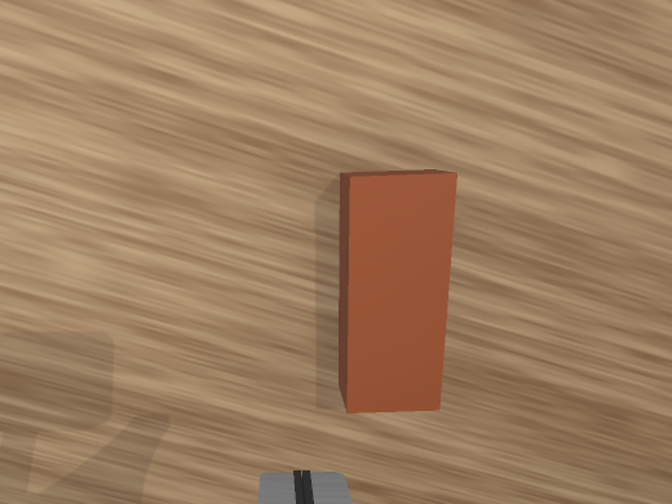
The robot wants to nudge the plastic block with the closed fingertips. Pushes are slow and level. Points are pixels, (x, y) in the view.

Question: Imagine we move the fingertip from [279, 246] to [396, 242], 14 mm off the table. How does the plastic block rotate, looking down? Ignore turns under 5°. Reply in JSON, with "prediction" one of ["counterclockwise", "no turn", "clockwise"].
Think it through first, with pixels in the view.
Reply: In the view, it goes mostly right.
The center of mass is at [390, 292].
The push's line passes above the center of mass.
Pushing right, above the center of mass, turns it clockwise.
Answer: {"prediction": "clockwise"}
